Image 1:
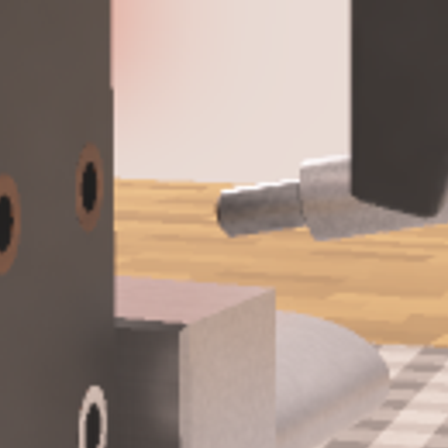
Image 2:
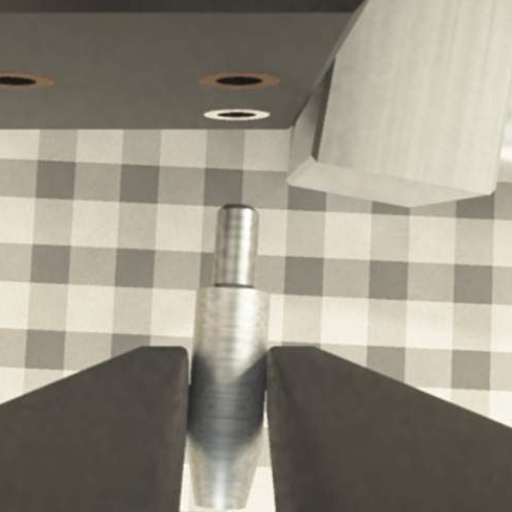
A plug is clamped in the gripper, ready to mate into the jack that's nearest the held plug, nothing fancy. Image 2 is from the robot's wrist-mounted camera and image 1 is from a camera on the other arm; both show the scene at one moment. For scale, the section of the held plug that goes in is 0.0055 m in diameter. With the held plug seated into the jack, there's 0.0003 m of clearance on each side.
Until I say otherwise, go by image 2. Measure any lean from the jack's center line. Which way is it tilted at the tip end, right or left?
right
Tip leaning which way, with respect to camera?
Away from the camera.
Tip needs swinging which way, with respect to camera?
Toward the camera.
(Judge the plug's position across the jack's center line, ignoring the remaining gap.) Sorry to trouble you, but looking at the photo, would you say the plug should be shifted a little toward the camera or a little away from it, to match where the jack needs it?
toward
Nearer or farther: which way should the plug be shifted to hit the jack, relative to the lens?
Nearer
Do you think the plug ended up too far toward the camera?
No
